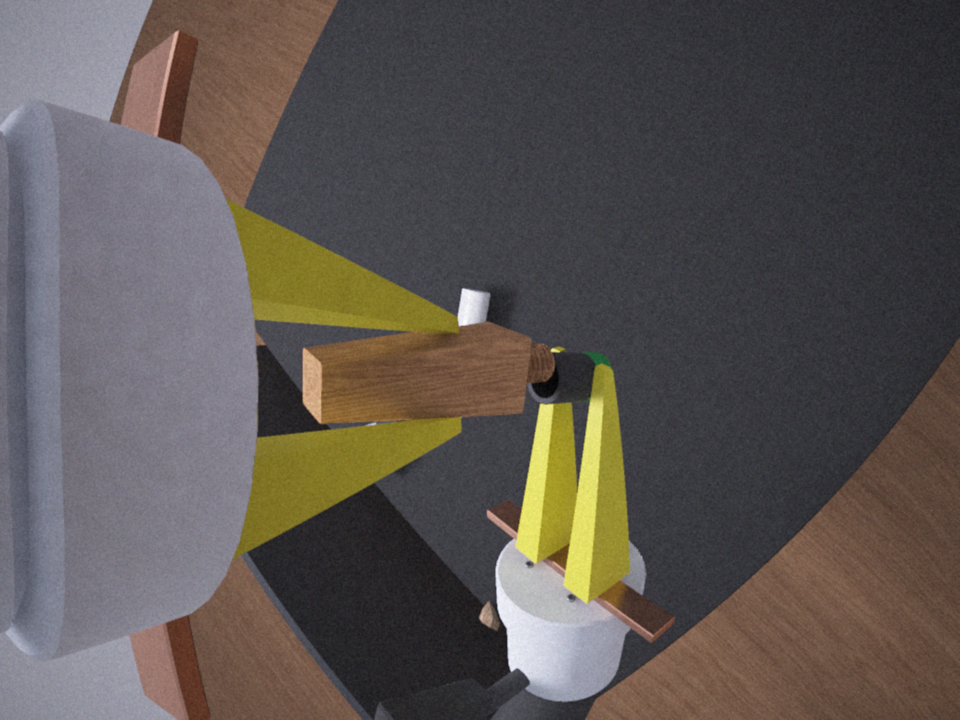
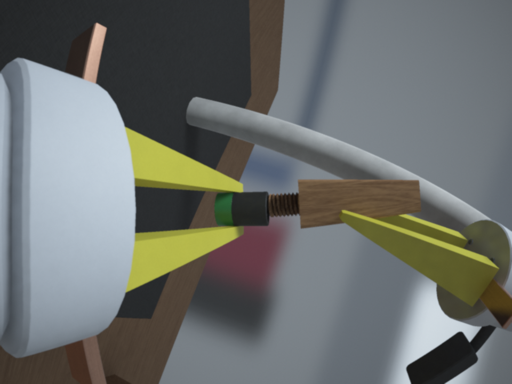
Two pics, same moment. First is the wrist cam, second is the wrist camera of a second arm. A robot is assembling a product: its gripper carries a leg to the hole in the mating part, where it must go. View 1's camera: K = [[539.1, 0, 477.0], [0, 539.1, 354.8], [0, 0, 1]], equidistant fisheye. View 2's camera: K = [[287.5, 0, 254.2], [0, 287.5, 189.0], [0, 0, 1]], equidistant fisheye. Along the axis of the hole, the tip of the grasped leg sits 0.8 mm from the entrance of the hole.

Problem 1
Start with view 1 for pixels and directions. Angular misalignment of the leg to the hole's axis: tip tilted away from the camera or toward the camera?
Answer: toward
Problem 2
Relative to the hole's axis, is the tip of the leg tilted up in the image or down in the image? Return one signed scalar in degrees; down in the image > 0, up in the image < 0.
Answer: -4
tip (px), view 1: (542, 362)
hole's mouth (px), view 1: (544, 378)
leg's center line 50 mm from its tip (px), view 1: (436, 372)
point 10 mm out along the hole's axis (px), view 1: (526, 378)
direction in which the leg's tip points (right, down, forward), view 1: [0.82, -0.07, 0.56]
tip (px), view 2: (270, 205)
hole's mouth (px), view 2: (268, 208)
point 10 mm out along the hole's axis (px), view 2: (283, 208)
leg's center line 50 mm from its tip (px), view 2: (347, 200)
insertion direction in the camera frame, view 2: [-0.99, 0.03, 0.15]
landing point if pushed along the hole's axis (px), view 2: (269, 205)
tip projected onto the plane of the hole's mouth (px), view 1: (544, 362)
